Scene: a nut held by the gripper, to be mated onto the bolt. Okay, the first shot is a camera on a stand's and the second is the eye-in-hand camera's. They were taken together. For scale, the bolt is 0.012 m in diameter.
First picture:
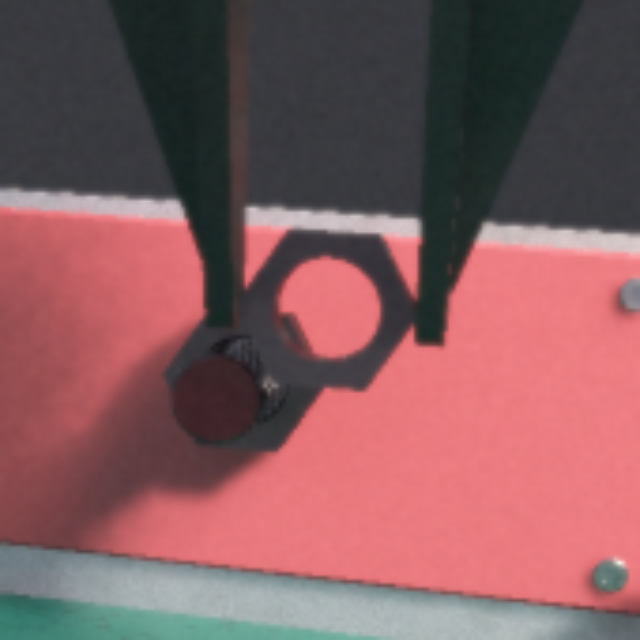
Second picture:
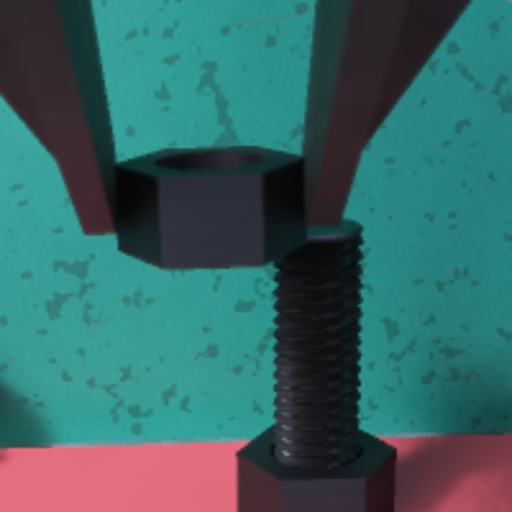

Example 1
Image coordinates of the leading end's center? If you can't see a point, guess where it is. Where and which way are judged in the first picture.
(331, 306)
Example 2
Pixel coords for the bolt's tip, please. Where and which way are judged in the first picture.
(215, 399)
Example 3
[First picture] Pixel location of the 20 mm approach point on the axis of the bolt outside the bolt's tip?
(196, 412)
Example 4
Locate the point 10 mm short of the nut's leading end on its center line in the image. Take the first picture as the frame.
(326, 310)
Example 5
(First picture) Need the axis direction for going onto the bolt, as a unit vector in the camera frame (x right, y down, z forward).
[0.33, -0.06, 0.94]
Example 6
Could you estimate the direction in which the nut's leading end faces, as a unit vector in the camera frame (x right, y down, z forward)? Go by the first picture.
[0.32, -0.06, 0.94]
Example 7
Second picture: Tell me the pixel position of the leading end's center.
(212, 248)
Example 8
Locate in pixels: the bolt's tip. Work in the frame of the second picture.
(318, 225)
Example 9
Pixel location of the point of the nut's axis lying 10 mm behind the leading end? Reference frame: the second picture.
(209, 162)
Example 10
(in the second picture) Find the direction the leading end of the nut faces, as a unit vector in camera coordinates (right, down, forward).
[0.04, 0.92, 0.39]
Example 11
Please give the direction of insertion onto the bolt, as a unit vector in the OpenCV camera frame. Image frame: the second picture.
[0.03, 0.92, 0.39]
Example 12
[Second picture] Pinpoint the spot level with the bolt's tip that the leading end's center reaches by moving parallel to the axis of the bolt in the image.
(212, 253)
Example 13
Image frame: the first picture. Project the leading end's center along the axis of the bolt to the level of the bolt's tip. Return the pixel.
(332, 306)
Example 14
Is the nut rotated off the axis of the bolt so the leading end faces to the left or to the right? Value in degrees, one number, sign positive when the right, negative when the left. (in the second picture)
0
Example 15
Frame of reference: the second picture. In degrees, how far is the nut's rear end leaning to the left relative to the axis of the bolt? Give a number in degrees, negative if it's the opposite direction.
0
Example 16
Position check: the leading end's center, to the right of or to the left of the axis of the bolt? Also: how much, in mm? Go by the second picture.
12.9 mm left
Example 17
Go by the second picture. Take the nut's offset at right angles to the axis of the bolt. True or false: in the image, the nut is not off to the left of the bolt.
False
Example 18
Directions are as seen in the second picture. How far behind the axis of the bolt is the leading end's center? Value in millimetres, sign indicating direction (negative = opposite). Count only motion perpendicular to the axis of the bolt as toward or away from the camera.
-14.0
